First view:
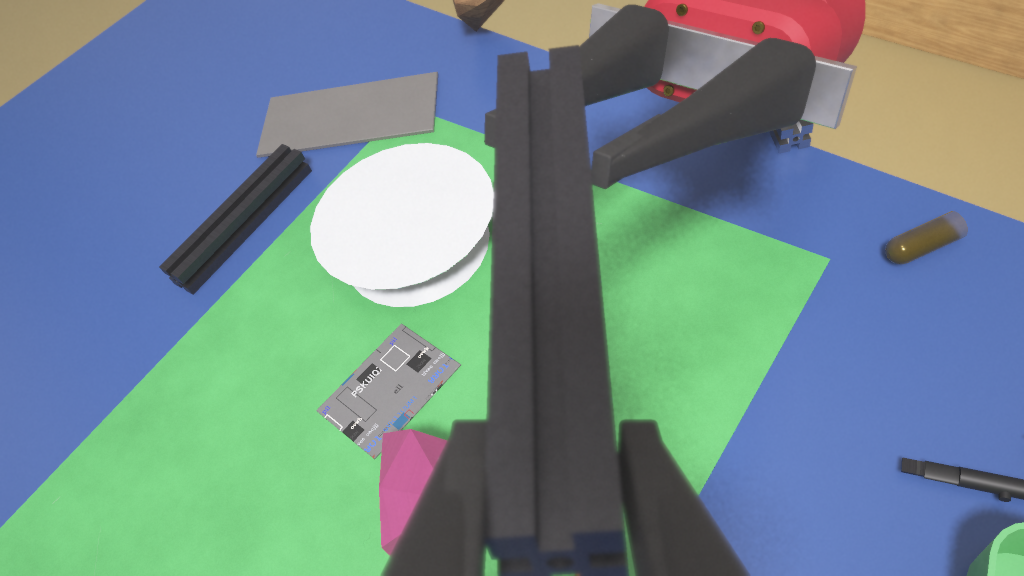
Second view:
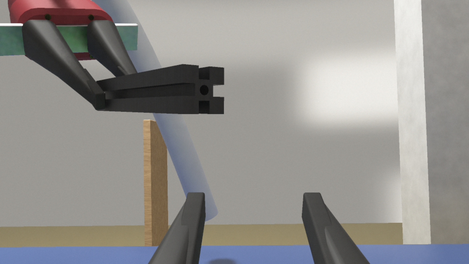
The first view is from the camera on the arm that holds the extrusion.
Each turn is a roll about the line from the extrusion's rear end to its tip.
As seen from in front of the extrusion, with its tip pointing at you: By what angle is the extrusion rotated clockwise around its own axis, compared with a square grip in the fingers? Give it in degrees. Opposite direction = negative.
+8
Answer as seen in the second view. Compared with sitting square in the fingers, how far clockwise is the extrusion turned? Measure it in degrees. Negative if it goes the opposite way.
+8
